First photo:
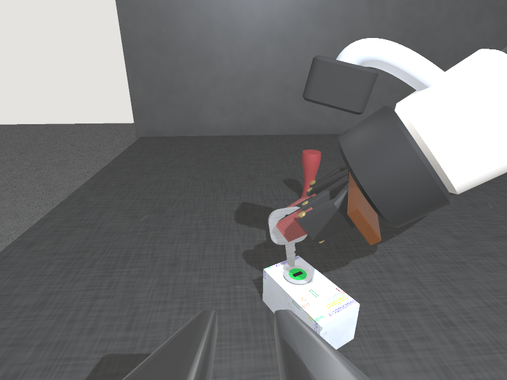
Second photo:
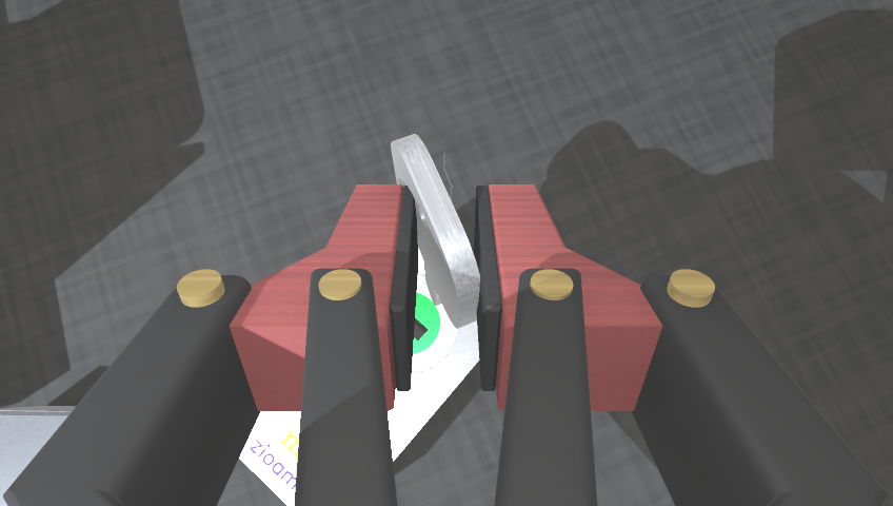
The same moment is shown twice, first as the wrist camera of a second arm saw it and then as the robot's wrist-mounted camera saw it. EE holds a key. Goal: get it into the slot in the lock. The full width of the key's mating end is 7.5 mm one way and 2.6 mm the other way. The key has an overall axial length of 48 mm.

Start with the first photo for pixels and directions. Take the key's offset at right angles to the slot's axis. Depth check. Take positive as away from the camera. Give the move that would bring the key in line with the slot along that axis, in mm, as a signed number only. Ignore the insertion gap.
-6.8
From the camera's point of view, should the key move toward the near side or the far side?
Toward the near side.
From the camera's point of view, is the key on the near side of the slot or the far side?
The far side.
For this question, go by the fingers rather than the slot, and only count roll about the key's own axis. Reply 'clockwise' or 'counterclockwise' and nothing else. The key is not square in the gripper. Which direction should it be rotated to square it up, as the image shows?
clockwise
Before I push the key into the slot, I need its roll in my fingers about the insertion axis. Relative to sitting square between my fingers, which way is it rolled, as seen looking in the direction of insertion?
Counterclockwise
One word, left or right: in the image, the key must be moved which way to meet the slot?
right
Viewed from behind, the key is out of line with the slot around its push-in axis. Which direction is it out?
Clockwise
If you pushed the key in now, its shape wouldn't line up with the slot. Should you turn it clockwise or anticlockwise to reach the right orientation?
Turn it anticlockwise.
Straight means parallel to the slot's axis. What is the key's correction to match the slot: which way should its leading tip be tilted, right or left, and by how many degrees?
Left, 9 degrees
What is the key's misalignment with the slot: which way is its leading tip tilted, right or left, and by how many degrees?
Right, 9 degrees
